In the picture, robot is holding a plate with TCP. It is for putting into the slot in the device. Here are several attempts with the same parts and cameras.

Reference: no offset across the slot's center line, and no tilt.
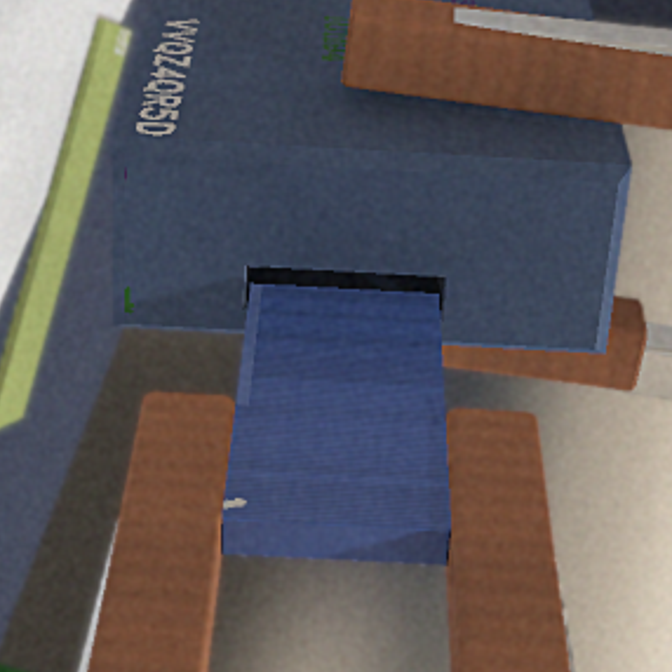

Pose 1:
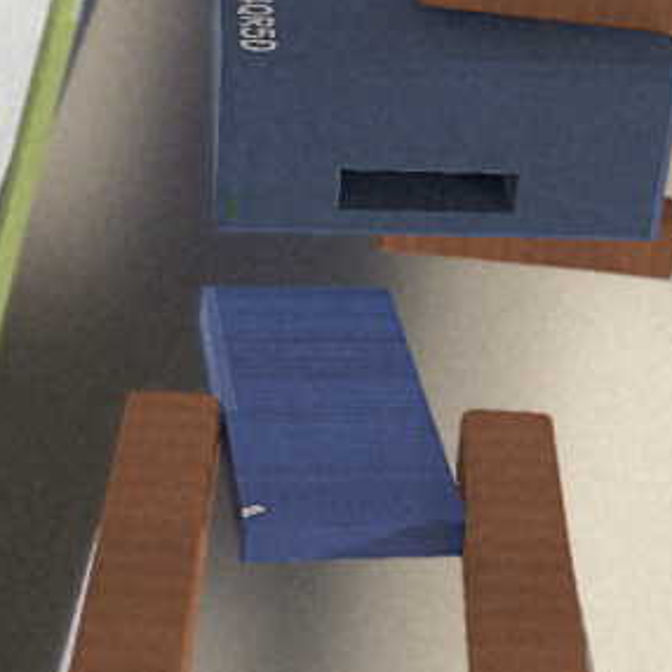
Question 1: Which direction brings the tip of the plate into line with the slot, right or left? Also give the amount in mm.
16.1 mm right

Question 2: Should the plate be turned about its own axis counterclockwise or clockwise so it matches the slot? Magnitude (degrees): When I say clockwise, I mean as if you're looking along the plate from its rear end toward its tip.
2.9° counterclockwise

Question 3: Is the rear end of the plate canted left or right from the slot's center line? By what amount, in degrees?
5.4° right

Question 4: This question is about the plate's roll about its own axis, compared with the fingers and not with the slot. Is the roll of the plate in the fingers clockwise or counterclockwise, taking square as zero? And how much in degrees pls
3.8° clockwise

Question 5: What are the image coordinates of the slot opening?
(428, 192)

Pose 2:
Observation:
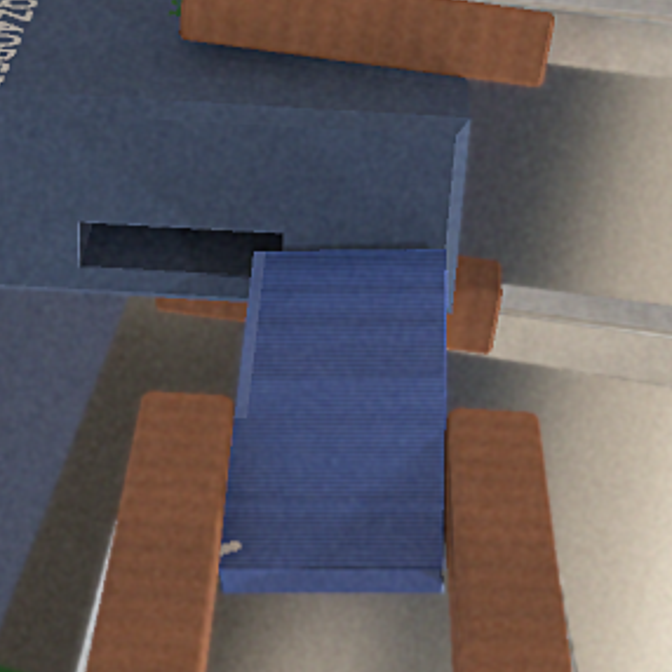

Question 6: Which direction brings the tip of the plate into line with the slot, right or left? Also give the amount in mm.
17.2 mm left

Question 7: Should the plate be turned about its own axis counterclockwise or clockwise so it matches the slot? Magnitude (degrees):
6.6° clockwise

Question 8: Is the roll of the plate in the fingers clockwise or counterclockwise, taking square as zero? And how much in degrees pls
6.7° counterclockwise

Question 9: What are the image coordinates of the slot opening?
(180, 251)

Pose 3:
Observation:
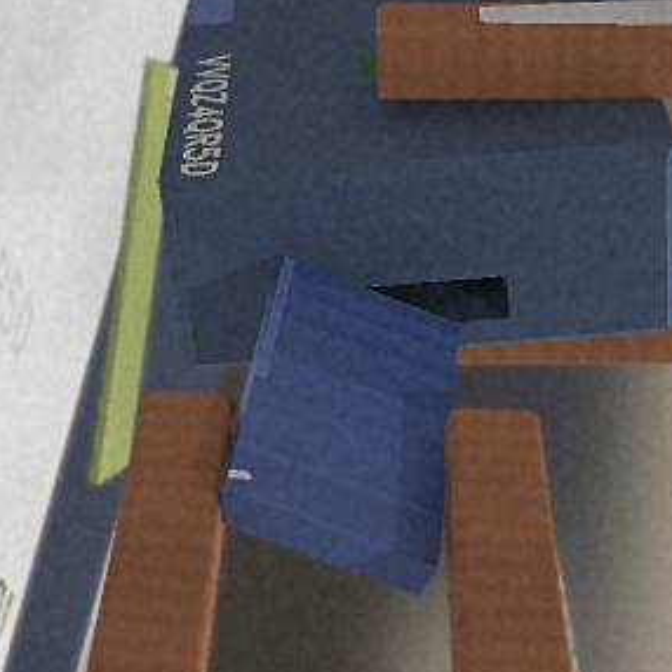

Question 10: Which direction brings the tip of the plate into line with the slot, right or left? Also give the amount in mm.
4.5 mm right

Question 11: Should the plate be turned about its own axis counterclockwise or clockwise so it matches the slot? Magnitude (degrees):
26.4° counterclockwise

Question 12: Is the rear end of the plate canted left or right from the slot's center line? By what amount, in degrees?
6.5° left

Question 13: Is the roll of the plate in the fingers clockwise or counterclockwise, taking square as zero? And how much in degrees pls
18.2° clockwise

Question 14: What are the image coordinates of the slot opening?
(409, 306)

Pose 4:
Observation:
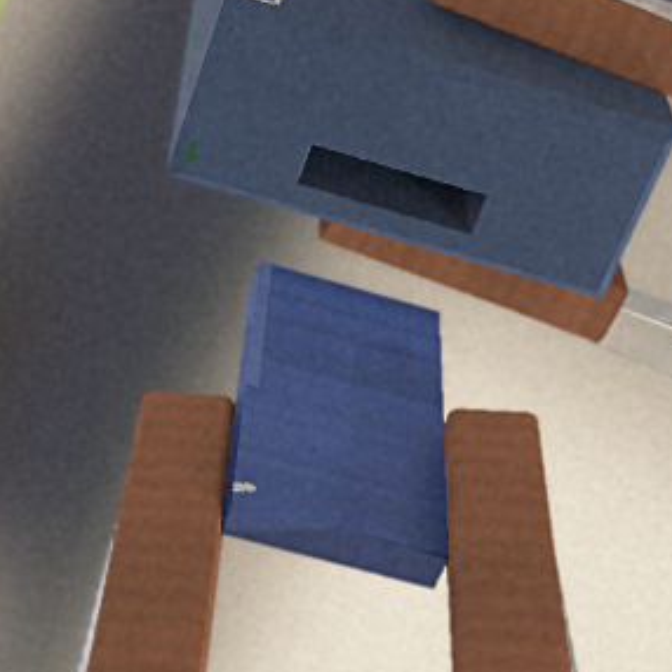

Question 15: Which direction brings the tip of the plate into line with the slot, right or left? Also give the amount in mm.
5.6 mm right

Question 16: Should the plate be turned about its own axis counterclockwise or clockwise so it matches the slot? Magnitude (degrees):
0.6° clockwise

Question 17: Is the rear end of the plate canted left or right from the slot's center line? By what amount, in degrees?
2.3° left

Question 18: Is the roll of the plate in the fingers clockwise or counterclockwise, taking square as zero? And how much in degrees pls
15.0° clockwise

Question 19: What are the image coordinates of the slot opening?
(392, 190)
